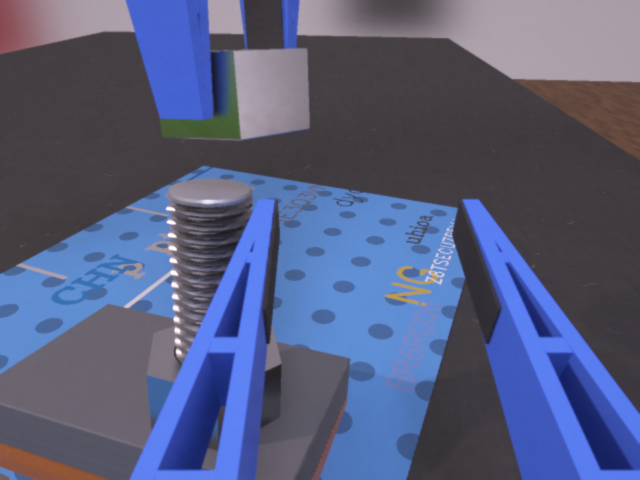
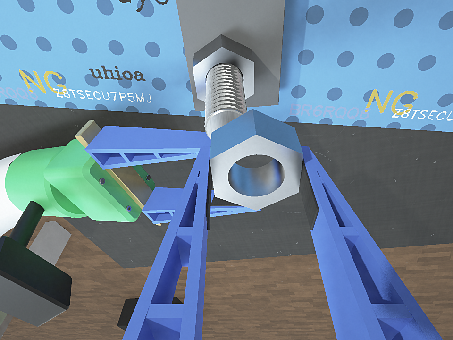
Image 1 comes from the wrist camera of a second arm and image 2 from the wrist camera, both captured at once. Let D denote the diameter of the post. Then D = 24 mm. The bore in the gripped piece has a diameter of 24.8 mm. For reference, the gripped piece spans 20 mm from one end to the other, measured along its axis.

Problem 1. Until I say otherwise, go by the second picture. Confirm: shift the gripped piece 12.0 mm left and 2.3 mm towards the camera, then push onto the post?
No. Swing the gripped piece's back end 4° away from the camera, pivoting on its leading end. Then make that move, and slide it straight on.
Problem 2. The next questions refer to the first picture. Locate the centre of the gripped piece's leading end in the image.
(235, 127)
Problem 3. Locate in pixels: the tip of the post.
(210, 188)
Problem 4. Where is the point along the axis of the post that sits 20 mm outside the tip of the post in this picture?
(208, 113)
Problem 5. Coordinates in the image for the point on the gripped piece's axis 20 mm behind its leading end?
(229, 52)
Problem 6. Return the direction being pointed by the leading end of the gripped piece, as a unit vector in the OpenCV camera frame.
[0.03, 0.93, 0.37]
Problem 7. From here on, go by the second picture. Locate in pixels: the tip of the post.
(227, 128)
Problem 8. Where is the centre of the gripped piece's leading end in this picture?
(253, 148)
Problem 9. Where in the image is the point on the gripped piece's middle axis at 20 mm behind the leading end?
(256, 176)
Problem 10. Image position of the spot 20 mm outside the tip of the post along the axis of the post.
(228, 154)
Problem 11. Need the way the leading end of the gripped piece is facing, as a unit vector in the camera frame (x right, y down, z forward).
[0.00, -0.66, 0.76]
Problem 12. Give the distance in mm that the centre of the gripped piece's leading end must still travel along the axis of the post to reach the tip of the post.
15.2 mm
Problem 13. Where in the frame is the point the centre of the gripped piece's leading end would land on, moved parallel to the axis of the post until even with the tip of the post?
(250, 130)
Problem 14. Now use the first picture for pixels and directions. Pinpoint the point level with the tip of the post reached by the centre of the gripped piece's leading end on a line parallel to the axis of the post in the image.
(236, 179)
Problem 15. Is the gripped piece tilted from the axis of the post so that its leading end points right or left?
right
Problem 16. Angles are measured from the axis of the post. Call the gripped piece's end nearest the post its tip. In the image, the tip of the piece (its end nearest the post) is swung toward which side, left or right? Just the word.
right
